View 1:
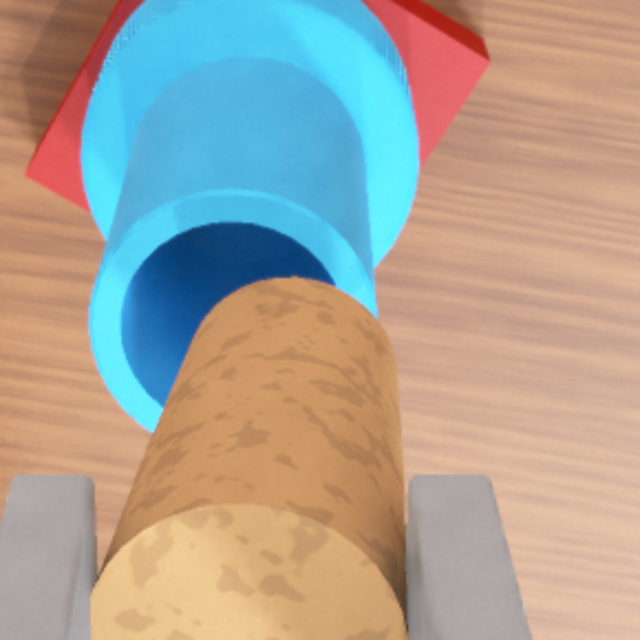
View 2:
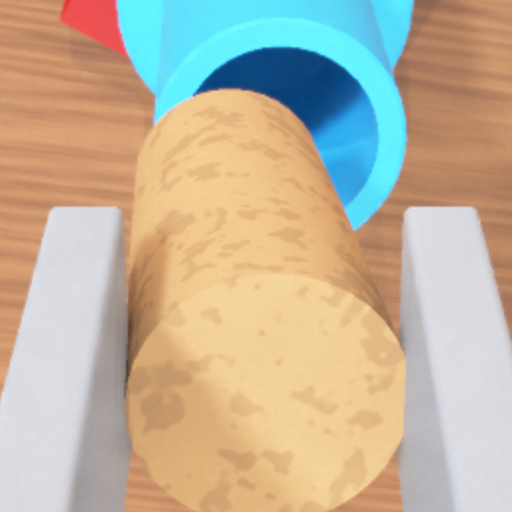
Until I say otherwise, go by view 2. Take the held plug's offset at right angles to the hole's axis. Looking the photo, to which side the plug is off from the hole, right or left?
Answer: Left

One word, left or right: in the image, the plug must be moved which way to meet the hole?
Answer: right

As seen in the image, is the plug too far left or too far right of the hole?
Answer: Too far left

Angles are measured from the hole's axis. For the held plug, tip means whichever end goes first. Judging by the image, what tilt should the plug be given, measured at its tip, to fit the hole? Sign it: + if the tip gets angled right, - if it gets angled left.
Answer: 3°

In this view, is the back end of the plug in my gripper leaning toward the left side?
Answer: No
